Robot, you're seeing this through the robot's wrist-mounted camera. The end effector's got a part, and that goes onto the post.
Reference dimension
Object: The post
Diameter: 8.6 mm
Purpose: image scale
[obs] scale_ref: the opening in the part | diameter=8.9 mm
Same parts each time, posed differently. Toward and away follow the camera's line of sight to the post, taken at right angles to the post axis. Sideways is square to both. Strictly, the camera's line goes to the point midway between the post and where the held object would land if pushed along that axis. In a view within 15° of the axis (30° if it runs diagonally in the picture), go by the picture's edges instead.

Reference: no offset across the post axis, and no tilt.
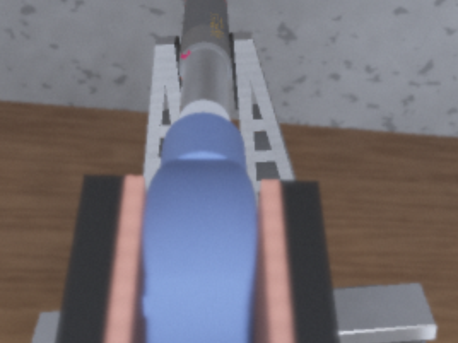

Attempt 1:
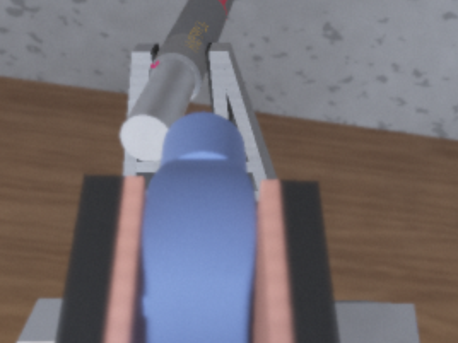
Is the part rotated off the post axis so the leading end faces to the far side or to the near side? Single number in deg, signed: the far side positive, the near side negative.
4.2
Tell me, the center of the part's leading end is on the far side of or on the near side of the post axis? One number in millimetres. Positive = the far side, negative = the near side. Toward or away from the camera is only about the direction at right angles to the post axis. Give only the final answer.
-6.8
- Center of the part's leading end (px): [204, 149]
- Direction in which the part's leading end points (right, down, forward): [-0.09, -0.58, 0.81]

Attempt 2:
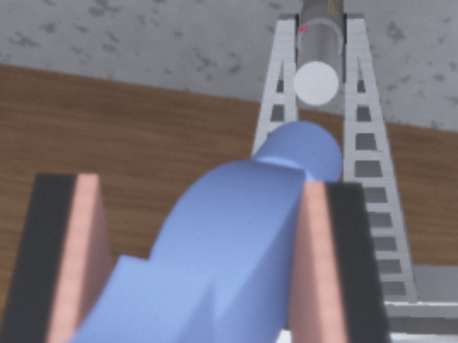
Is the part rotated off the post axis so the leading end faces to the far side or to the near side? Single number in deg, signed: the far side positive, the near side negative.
0.2
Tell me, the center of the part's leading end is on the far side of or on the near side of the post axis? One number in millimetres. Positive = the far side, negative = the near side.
0.9
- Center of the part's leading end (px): [302, 158]
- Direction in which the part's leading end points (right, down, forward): [0.29, -0.53, 0.80]

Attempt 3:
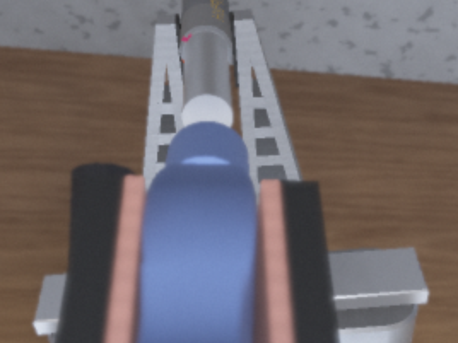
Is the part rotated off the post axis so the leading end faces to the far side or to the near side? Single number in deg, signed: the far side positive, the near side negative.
9.0
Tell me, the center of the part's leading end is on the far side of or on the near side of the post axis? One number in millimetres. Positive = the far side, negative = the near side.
0.0
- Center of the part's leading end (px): [208, 158]
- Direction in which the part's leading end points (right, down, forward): [-0.07, -0.54, 0.84]
